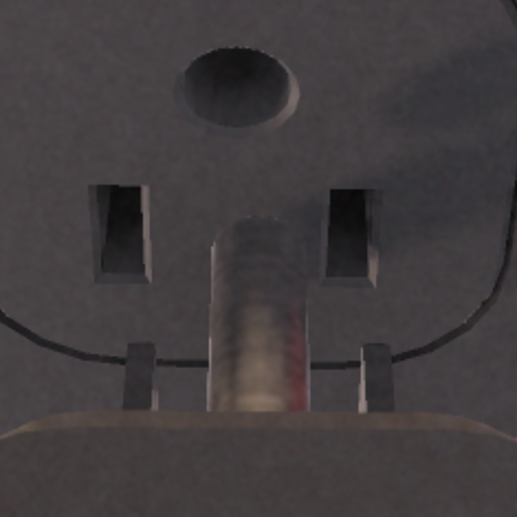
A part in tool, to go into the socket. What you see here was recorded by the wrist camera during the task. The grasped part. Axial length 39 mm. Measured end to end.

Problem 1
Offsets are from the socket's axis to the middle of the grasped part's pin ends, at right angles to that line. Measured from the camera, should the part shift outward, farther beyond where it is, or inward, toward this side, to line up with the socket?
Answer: Inward
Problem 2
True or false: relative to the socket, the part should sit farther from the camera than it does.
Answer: False
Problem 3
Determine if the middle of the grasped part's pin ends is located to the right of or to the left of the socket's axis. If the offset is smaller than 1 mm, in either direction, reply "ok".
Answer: right
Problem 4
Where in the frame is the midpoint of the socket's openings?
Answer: (235,173)
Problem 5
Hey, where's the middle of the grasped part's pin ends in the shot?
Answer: (259,314)
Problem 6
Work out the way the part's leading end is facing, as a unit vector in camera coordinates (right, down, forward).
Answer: [0.01, -0.60, 0.80]
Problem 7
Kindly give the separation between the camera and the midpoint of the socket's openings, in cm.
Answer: 9.3 cm
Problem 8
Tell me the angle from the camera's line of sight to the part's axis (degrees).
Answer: 51°
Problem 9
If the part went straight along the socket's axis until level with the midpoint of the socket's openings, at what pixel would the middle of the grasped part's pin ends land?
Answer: (259,249)
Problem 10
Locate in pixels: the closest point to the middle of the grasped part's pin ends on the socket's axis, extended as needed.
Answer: (233,238)
